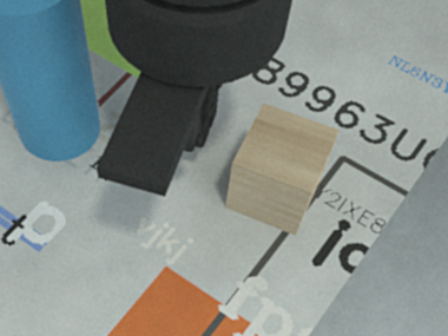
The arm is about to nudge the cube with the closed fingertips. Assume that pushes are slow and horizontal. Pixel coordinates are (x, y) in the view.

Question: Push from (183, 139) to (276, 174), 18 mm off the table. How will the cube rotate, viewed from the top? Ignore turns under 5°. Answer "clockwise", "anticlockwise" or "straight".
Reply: anticlockwise
